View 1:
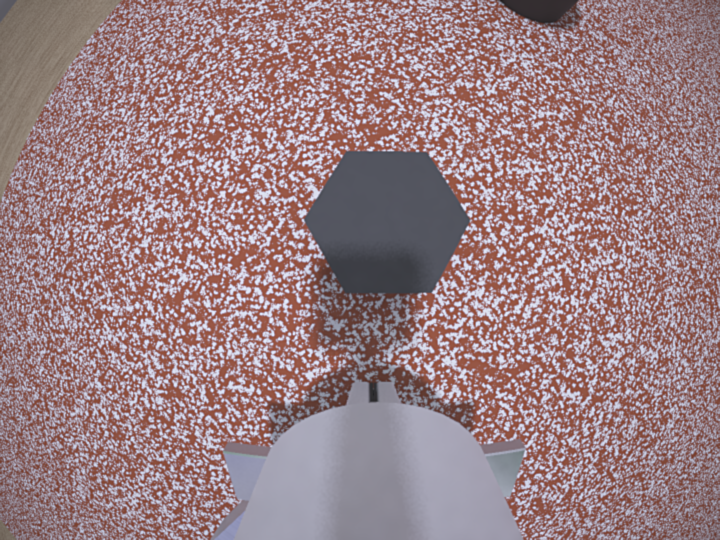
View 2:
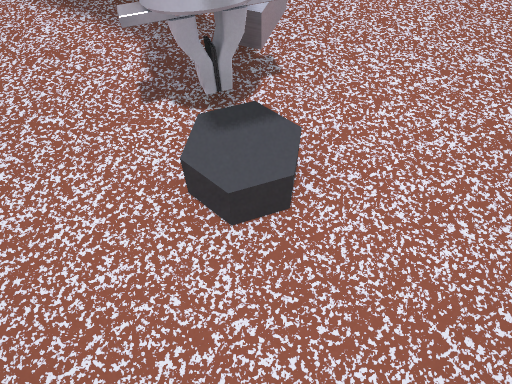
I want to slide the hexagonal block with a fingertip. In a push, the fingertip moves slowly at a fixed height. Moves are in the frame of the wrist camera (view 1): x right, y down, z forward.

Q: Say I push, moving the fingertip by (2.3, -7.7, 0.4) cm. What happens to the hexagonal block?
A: It slides, and turns counterclockwise by about 30° (seen from above).

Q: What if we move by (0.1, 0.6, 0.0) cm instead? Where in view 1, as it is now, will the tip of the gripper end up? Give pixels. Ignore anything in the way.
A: (374, 415)

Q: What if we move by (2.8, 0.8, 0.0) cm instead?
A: (435, 415)
